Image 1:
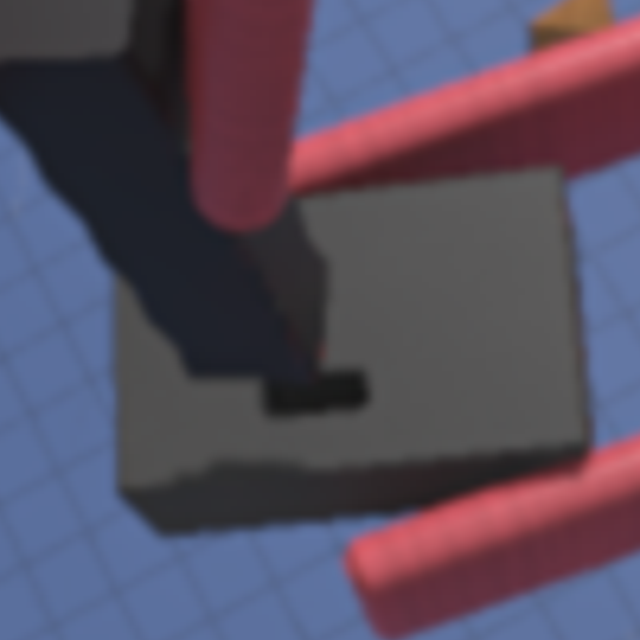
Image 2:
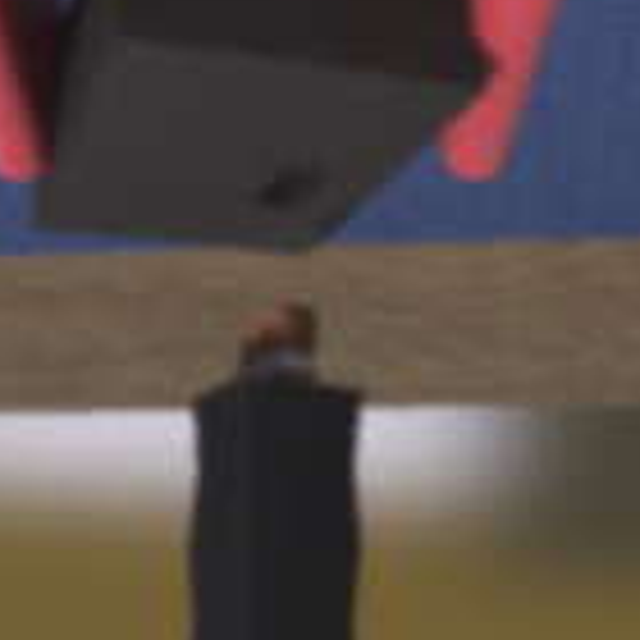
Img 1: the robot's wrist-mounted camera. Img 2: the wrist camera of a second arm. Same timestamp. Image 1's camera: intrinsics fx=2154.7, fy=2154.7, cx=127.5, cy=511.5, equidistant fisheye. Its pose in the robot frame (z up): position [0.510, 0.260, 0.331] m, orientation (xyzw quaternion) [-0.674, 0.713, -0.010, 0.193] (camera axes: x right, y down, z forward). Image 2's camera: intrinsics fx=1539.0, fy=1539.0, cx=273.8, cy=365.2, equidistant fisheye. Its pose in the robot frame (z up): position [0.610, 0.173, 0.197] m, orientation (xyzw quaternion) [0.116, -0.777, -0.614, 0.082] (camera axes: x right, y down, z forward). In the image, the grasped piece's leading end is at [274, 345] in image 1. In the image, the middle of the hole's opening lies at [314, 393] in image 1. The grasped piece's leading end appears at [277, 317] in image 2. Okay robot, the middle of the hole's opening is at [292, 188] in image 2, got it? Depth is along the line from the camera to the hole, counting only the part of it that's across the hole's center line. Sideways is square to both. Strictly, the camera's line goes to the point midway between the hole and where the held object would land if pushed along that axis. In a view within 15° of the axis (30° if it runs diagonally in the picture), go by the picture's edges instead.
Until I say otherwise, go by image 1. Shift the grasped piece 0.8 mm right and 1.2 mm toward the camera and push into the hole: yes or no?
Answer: No. Turn the grasped piece 7 degrees counterclockwise, as seen from its back end. Then make that move, and push it straight in.
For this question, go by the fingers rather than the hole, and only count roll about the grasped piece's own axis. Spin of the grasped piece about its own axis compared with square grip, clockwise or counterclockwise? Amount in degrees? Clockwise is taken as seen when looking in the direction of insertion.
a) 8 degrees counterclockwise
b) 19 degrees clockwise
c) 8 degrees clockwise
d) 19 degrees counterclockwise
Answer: c
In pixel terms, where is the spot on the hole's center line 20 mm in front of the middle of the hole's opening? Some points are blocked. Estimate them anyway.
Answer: [266, 312]
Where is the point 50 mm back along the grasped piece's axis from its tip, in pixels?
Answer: [107, 76]
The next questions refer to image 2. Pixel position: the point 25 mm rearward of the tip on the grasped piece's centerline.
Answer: [271, 622]
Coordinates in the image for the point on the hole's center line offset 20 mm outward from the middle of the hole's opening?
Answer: [288, 423]
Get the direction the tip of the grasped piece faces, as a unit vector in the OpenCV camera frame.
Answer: [0.02, -0.97, 0.22]
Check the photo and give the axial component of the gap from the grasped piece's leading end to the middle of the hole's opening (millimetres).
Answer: 10.9 mm
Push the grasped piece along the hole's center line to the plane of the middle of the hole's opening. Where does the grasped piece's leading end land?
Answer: [279, 192]
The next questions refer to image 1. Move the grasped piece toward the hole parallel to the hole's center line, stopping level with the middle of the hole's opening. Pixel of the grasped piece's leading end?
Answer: [300, 387]
